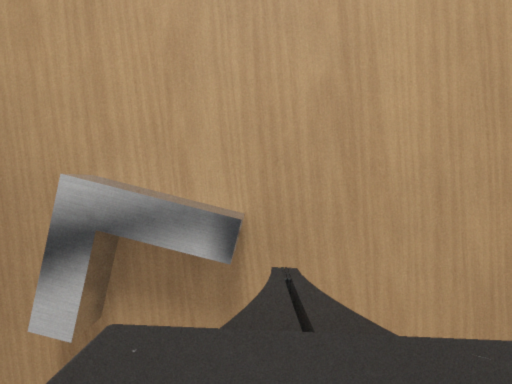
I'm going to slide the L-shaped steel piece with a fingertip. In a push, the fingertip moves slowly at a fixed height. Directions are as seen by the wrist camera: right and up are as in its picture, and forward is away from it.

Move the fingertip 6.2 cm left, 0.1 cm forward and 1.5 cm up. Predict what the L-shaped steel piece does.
It slides along with almost no turn.

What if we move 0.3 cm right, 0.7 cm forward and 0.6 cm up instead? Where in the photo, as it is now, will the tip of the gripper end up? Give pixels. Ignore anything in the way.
[287, 264]

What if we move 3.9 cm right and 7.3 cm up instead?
[343, 167]

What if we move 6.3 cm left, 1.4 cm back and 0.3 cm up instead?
[181, 280]
